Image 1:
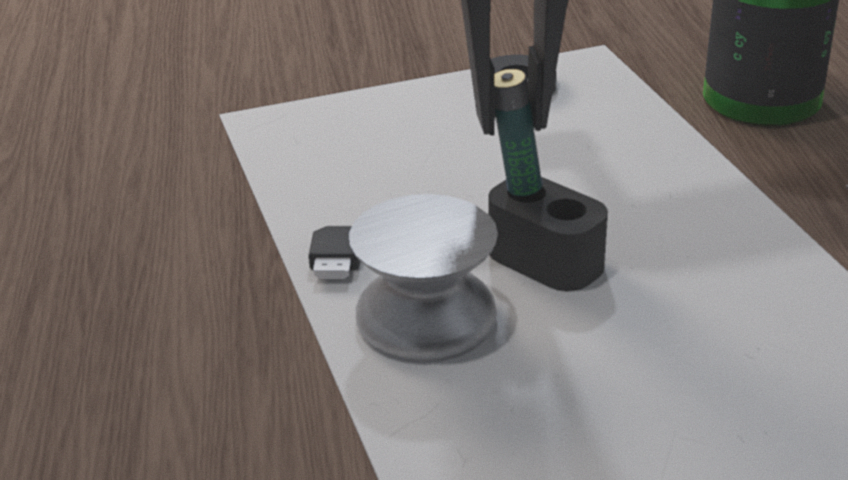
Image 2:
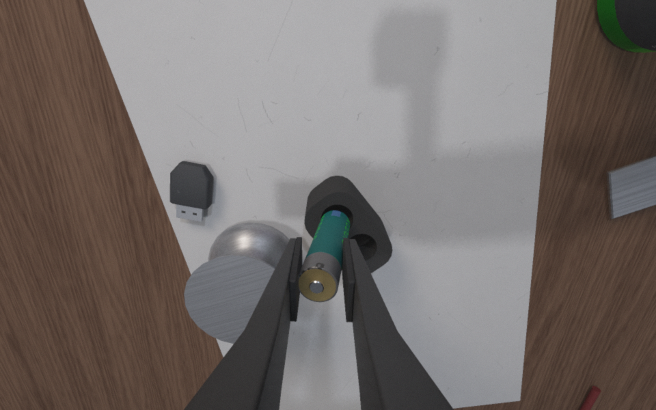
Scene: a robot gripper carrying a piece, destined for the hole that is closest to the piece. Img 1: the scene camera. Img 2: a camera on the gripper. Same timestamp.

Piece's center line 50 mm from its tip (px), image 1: (507, 78)
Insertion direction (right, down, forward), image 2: [0.00, -0.38, 0.92]
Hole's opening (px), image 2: (337, 219)
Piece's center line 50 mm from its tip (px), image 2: (317, 285)
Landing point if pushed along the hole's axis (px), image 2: (335, 221)

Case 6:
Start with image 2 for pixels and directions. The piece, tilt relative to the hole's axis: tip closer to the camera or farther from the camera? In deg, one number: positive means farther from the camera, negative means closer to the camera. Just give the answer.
1
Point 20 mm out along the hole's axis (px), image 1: (527, 149)
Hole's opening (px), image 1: (526, 192)
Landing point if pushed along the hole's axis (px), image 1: (524, 193)
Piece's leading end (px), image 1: (525, 186)

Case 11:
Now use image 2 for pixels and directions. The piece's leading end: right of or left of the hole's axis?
Left
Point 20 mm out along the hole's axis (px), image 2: (338, 238)

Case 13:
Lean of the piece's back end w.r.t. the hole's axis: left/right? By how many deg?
Left, 9°

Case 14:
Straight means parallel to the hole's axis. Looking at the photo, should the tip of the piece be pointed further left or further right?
It should be pointed further left.
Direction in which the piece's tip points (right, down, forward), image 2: [0.15, -0.38, 0.91]
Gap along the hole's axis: 3.2 mm
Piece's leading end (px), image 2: (335, 223)

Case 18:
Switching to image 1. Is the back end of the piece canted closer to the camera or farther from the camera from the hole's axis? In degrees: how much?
Closer, 2°
